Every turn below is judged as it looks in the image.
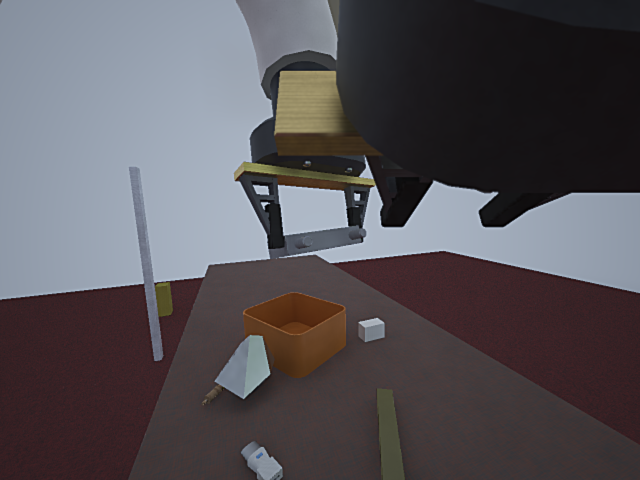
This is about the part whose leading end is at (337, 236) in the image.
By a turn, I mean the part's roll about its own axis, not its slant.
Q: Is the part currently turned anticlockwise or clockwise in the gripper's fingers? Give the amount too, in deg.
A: Anticlockwise, 4.6°
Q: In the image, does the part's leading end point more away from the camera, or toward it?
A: Toward
